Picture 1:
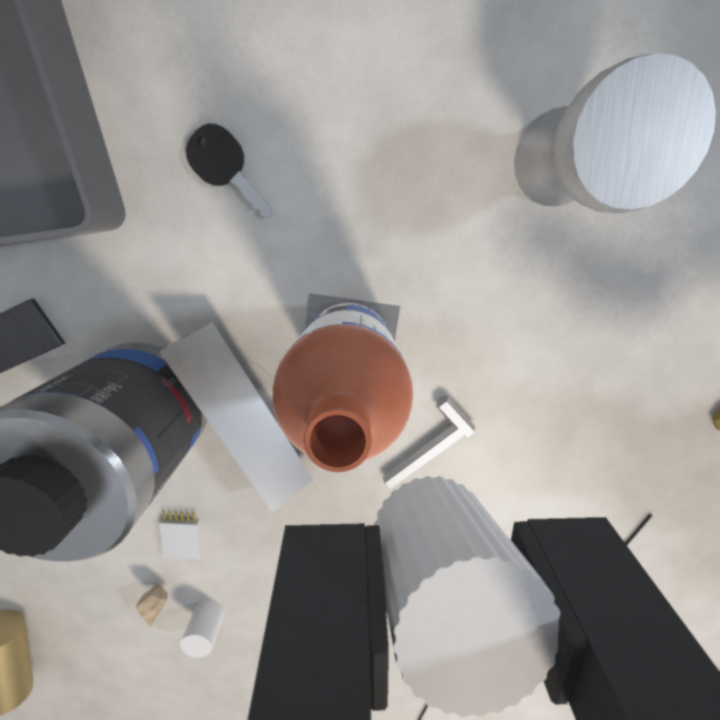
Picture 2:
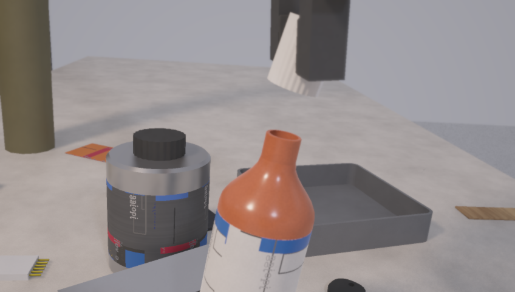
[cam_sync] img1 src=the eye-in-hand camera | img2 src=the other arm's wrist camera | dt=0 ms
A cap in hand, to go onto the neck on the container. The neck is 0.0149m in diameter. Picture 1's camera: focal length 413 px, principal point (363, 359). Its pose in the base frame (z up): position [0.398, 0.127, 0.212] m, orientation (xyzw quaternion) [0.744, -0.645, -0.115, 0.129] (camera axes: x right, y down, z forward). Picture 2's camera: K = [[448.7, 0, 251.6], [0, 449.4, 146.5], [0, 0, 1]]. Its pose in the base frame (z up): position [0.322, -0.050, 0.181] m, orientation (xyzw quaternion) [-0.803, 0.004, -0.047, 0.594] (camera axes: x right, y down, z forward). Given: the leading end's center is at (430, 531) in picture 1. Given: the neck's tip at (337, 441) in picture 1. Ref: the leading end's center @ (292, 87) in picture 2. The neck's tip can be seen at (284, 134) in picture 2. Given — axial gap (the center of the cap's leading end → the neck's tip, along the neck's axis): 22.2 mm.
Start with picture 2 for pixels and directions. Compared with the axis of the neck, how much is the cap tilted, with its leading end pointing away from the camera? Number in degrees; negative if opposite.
1.0
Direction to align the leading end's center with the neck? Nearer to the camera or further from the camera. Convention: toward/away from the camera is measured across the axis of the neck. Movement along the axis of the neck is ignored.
Further
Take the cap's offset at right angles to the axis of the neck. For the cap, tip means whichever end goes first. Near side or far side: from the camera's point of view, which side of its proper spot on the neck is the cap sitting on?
Near side
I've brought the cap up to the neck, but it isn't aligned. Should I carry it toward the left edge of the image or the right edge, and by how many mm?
The right edge, 1 mm
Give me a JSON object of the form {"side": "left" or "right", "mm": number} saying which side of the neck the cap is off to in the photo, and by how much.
{"side": "left", "mm": 1}
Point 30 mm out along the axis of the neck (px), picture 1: (328, 524)
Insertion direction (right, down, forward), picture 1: [-0.02, -0.21, 0.98]
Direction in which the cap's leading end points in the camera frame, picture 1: [-0.07, -0.10, 0.99]
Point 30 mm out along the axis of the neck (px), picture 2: (301, 62)
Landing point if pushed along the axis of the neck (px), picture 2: (278, 145)
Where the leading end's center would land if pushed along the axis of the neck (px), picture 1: (412, 469)
